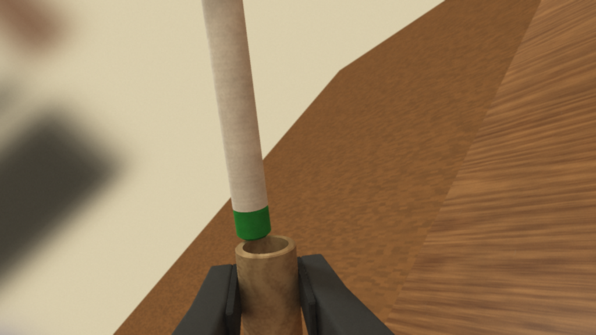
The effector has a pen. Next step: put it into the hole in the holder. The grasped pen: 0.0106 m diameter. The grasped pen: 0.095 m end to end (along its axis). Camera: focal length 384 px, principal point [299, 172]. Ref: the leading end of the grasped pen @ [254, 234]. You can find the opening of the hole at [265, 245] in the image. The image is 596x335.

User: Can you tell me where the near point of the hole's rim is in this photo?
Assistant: [266, 253]
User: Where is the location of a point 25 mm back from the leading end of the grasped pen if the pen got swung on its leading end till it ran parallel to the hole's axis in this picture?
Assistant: [246, 153]
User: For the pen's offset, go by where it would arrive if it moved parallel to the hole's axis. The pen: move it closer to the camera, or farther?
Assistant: Closer
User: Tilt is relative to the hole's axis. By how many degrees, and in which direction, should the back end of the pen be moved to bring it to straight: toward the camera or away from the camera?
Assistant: 6°, away from the camera
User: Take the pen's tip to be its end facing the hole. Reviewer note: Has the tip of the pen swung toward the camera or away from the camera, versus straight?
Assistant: The tip has swung 6° away from the camera.
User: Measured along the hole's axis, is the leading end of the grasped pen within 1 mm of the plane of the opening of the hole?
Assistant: yes
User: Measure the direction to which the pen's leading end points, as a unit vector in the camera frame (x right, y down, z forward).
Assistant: [0.09, 0.96, 0.28]
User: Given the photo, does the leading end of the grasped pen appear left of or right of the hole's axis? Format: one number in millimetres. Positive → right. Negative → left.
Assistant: -3.0
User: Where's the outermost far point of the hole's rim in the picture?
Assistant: [264, 237]
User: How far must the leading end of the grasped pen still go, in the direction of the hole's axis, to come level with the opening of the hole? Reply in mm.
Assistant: 0.9 mm
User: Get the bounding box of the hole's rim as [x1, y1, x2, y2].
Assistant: [242, 237, 288, 254]
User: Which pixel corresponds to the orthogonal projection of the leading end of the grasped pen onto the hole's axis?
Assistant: [265, 242]
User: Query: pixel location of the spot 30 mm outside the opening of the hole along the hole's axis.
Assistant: [256, 141]
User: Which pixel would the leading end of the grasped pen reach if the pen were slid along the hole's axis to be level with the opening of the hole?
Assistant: [254, 237]
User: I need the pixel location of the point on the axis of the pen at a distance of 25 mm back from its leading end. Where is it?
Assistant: [243, 155]
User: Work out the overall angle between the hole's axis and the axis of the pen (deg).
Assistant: 6
